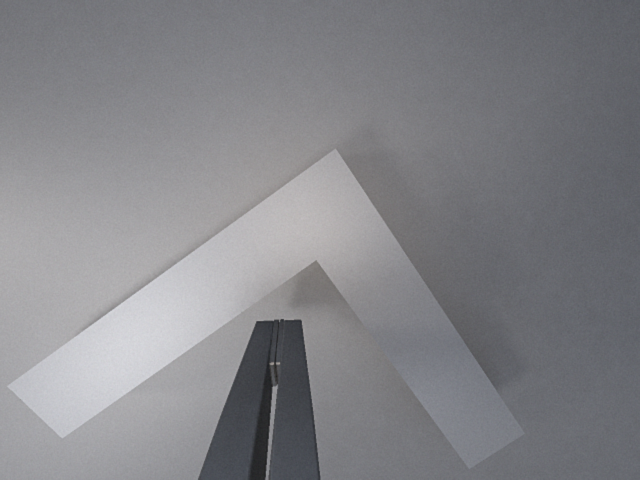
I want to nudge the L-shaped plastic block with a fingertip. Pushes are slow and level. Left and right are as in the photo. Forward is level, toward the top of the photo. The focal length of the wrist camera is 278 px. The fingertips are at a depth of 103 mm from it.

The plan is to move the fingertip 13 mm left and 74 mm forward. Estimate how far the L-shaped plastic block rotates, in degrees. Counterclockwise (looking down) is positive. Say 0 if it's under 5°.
-25

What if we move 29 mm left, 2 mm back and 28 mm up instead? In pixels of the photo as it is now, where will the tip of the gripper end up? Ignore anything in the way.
(161, 389)

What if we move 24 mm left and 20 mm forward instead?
(211, 279)

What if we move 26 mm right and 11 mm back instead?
(349, 354)

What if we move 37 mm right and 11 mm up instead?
(387, 343)

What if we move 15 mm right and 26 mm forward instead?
(320, 259)

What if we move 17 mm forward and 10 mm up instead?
(276, 296)
